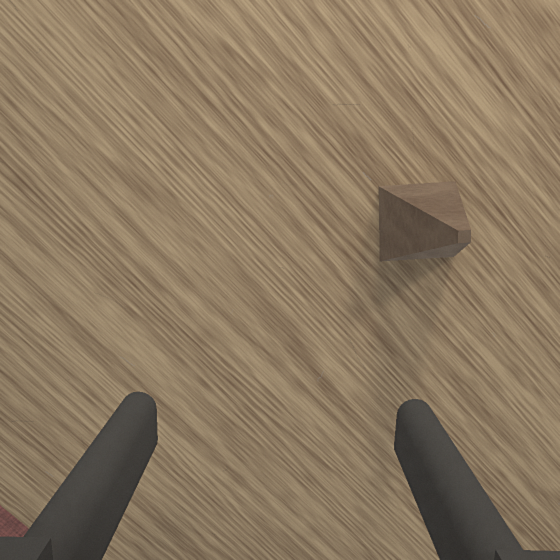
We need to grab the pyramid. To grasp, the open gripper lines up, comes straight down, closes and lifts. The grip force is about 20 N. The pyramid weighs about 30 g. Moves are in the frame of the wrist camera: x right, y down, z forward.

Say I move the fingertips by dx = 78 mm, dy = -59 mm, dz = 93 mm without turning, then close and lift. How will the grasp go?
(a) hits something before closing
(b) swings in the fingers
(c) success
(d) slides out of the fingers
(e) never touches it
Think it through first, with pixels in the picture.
Open fingertips: [374, 236] and [507, 239]
Their height above the table: 46 mm
Way in: clear.
The fingers overlap it by 23 mm from their tips.
Width at the pads: 17 mm
Once gripped, the pads press on it about 15° from head-on.
Weight: about 30 g
Center of mass: [427, 225], 2 mm horizontally from the middle of where it's gripped
The pads can hold that.
Answer: c

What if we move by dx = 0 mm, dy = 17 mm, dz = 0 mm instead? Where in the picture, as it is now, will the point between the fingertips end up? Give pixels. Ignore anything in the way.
[276, 485]

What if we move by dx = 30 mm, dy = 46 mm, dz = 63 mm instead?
[349, 485]

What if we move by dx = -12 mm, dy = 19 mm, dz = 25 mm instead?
[239, 458]
